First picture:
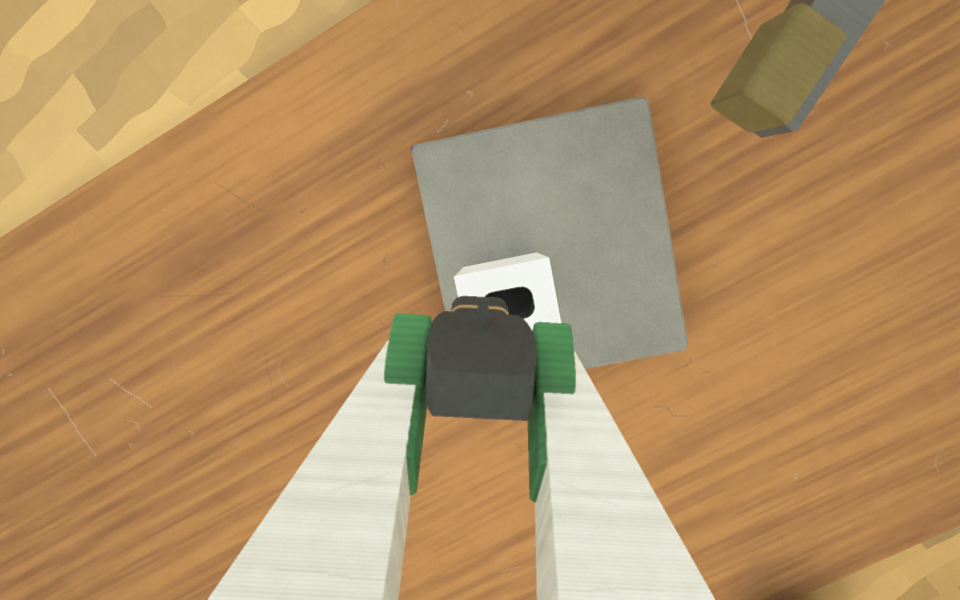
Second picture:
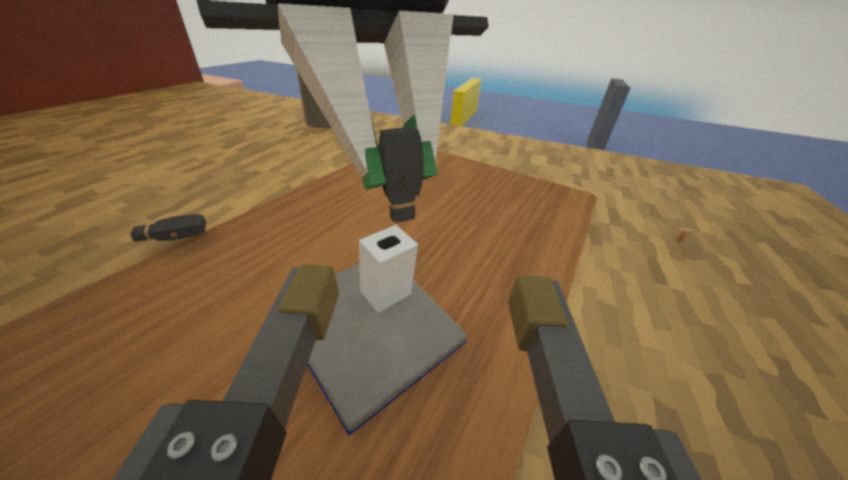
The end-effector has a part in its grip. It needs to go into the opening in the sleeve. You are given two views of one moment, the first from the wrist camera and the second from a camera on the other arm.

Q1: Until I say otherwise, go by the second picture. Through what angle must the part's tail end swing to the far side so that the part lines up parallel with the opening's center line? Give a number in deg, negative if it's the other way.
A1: -7

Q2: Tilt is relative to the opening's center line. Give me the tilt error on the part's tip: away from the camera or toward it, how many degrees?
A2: Toward the camera, 7°

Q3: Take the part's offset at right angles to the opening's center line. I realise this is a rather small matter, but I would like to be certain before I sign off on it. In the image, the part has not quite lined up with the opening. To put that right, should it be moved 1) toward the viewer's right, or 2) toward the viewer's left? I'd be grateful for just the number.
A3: 2

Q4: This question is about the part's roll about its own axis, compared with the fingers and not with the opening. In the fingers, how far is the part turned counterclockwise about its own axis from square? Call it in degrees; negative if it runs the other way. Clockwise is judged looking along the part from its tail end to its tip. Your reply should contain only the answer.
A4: 0

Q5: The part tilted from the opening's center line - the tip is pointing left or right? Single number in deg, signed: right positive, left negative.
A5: 6

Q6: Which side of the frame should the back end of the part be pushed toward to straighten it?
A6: Right

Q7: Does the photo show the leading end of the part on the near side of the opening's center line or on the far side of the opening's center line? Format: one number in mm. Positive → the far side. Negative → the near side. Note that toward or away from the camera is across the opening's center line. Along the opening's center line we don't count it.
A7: 3.3

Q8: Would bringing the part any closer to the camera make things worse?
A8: No

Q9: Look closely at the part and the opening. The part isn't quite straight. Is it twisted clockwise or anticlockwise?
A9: clockwise

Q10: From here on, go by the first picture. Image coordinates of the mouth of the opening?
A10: (508,305)

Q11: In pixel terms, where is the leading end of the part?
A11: (479,312)

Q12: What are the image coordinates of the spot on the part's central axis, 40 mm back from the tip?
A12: (480,383)

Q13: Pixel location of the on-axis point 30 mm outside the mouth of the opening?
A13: (511,323)

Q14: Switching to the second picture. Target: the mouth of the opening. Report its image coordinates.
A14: (388,242)

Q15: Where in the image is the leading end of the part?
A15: (402,217)

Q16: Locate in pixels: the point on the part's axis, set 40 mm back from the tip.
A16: (400,140)

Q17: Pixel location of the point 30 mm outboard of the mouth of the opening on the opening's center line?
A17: (391,196)

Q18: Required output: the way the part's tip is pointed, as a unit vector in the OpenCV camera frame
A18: [-0.01, 0.83, 0.56]

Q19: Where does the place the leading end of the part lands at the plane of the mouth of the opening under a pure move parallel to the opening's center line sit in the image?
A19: (400,239)

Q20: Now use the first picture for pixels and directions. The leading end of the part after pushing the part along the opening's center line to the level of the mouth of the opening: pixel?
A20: (480,304)
